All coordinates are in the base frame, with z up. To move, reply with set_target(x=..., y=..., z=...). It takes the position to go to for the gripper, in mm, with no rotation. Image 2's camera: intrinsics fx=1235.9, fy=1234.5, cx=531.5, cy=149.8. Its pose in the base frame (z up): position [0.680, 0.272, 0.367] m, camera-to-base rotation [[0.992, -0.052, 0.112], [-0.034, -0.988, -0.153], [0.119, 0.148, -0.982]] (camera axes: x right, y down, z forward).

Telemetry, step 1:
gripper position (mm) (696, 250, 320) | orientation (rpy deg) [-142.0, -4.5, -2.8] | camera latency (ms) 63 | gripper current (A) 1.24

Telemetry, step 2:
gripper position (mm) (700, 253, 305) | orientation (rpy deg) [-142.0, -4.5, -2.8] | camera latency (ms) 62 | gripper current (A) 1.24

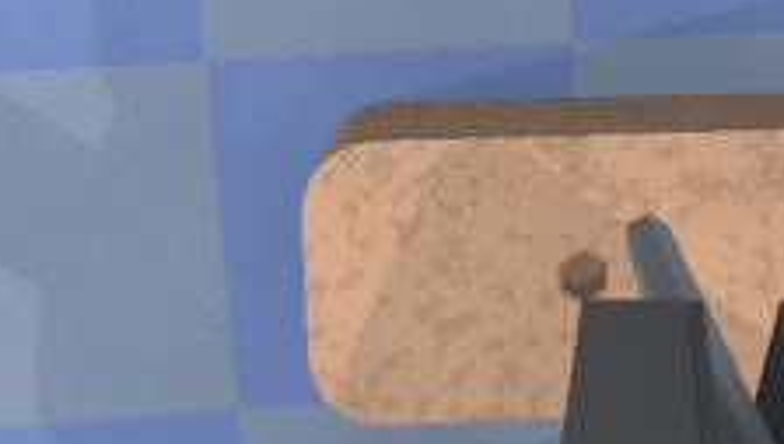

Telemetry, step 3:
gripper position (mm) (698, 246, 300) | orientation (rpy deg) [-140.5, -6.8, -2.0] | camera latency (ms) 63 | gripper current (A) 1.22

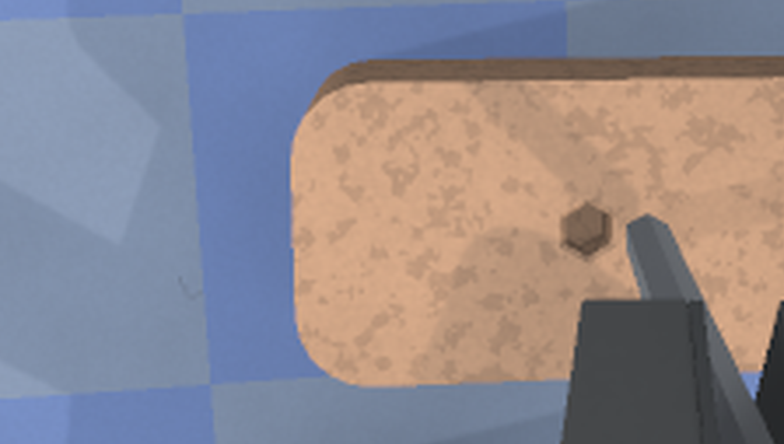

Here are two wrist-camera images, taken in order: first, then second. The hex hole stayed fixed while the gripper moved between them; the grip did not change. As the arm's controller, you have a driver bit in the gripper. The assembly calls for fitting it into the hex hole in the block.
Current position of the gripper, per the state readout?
(698, 246, 300)
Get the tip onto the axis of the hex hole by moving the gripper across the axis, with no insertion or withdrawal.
set_target(x=693, y=246, z=300)
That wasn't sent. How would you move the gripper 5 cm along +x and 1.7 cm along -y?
set_target(x=748, y=229, z=300)
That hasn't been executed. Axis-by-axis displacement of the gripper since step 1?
(2, -4, -20)
